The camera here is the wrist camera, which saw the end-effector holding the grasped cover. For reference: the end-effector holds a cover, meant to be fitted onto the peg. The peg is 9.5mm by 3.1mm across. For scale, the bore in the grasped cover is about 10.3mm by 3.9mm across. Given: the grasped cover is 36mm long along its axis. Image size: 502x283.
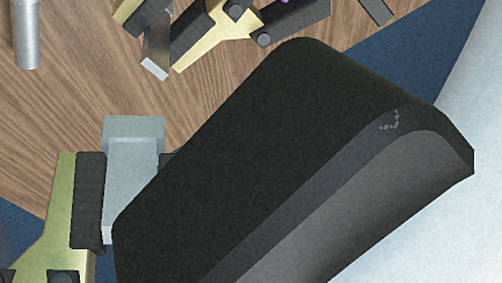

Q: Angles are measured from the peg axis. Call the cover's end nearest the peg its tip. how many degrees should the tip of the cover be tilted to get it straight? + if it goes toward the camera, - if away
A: -3°
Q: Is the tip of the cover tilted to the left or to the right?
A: The tip is tilted to the left.
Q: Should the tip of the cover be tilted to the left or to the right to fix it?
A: The tip should be tilted to the right.
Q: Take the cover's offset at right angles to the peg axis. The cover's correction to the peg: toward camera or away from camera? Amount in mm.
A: Toward camera, 2.3 mm.
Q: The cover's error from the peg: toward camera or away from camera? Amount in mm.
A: Away from camera, 2.3 mm.
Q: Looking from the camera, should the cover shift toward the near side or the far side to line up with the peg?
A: Near side
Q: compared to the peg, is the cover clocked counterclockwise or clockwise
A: counterclockwise
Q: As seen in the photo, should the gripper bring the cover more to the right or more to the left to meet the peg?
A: It should bring it more to the right.
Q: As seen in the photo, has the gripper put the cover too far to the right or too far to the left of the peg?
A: It has put it too far to the left.
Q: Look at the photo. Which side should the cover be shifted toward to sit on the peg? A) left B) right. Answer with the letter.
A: B
